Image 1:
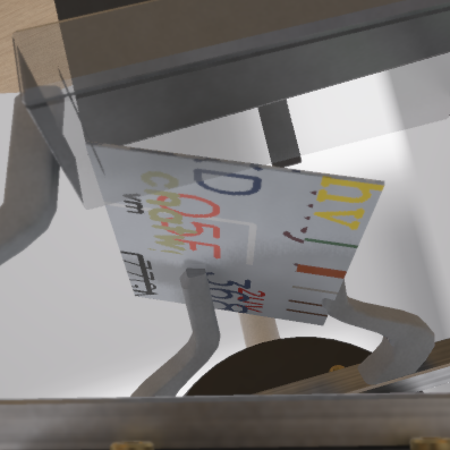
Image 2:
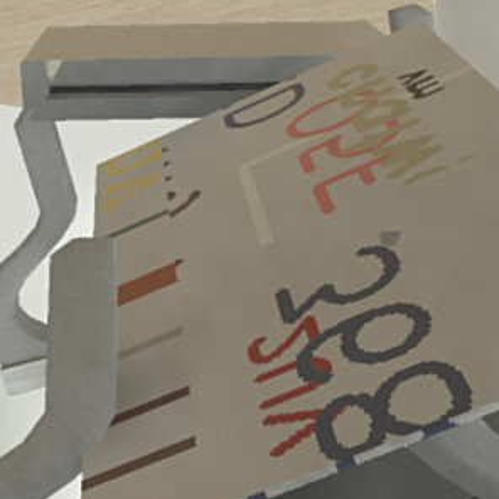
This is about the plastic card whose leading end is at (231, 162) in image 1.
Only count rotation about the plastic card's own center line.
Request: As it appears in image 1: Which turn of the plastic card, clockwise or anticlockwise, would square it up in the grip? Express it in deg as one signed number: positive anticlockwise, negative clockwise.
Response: 23

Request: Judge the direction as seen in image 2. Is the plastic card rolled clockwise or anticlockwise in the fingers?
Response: anticlockwise

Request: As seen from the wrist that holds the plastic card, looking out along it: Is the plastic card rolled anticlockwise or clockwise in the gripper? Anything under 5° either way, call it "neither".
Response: anticlockwise

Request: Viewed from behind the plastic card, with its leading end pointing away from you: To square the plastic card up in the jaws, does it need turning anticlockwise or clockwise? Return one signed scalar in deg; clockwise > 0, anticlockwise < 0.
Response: 23

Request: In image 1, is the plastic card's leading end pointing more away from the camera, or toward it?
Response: toward
